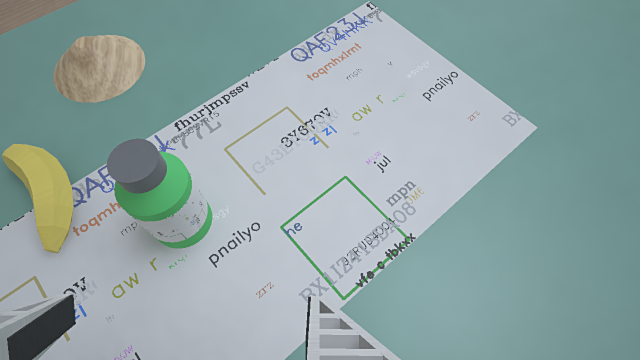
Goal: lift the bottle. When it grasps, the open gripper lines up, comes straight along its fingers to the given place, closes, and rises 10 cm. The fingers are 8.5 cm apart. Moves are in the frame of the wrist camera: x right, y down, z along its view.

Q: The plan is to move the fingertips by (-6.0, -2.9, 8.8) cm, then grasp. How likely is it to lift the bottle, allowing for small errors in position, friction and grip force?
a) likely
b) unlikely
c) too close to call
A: b

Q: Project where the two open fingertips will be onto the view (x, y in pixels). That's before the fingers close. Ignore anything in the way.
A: (64, 210) and (209, 212)

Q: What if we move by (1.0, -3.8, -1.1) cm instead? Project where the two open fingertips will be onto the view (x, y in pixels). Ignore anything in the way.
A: (84, 206) and (336, 208)

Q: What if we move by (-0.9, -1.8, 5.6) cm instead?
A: (125, 238) and (294, 239)

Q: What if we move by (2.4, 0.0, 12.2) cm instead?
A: (223, 249) and (349, 251)

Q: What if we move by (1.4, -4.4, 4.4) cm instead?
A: (160, 187) and (339, 188)

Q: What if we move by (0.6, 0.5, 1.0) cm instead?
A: (106, 314) and (325, 316)

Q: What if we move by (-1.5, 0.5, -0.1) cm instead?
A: (30, 323) and (265, 325)

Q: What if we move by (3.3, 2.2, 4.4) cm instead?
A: (201, 324) and (379, 326)

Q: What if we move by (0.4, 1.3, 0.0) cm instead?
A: (87, 343) and (320, 345)
